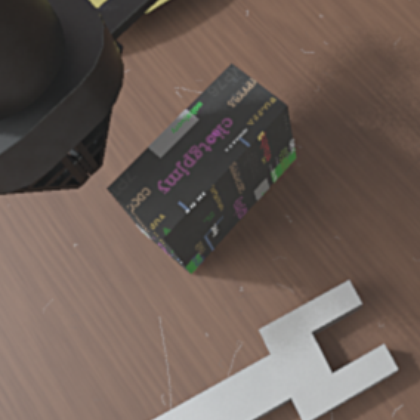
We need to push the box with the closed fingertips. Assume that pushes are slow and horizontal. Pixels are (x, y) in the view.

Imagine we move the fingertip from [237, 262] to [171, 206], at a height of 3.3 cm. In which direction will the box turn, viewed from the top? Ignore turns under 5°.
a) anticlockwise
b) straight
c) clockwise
c
